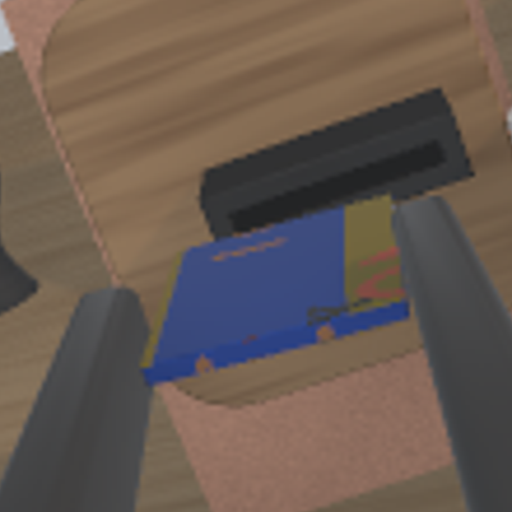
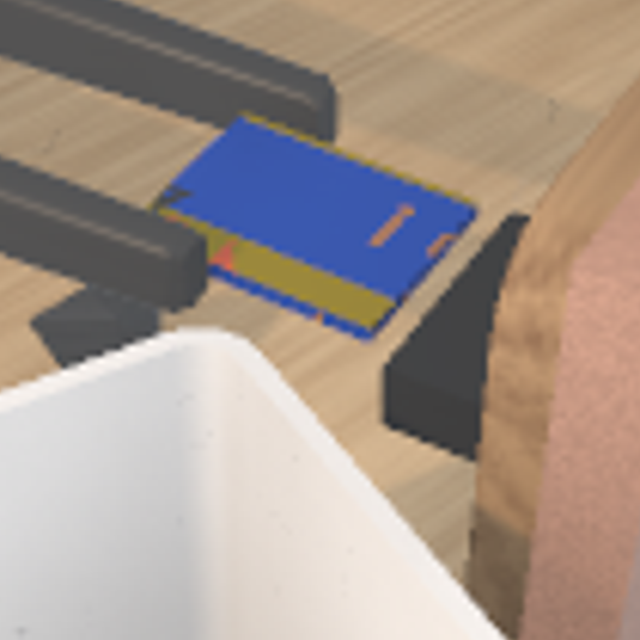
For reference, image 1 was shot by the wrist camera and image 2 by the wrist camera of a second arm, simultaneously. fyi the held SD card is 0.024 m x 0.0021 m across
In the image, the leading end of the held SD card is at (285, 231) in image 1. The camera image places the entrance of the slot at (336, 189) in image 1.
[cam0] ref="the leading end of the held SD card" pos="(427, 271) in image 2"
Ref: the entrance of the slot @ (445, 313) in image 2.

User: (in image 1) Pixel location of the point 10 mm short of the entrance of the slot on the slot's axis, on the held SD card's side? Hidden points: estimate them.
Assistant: (340, 214)

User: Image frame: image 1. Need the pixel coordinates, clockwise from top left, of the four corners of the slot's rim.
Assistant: (227, 214), (438, 140), (446, 163), (236, 236)

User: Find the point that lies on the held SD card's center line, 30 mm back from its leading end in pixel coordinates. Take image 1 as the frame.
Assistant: (275, 335)

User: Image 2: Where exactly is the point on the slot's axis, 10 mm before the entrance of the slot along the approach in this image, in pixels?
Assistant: (363, 282)

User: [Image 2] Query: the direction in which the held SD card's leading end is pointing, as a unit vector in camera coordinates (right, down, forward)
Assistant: [0.86, 0.39, -0.33]

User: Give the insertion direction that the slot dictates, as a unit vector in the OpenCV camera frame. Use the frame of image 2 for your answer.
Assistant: [0.88, 0.37, -0.30]

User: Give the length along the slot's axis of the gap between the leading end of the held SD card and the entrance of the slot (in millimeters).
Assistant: 6 mm

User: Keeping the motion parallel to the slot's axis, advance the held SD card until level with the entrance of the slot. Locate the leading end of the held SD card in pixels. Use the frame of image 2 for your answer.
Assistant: (472, 288)

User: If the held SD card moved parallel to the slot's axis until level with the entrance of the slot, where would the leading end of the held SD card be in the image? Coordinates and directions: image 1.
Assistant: (285, 216)

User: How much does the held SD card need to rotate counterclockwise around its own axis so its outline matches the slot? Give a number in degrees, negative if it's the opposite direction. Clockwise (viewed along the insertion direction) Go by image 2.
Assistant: 4

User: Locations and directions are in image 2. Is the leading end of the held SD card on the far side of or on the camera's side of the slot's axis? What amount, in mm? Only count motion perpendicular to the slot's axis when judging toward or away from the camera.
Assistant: far side, 5 mm

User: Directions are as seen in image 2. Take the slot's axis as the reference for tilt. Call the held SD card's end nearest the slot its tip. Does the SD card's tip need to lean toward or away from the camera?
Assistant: It needs to lean away from the camera.

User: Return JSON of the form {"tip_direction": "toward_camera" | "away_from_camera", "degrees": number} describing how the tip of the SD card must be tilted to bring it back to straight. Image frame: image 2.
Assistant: {"tip_direction": "away_from_camera", "degrees": 2}

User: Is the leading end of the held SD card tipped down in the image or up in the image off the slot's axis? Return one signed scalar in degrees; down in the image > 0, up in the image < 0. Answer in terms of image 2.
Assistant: 1

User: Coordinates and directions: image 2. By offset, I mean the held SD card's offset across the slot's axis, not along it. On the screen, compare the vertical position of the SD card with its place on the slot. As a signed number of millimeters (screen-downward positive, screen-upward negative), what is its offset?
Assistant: -3 mm

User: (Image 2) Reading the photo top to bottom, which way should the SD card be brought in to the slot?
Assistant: Toward the bottom

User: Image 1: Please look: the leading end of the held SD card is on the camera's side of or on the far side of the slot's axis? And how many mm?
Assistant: far side, 3 mm
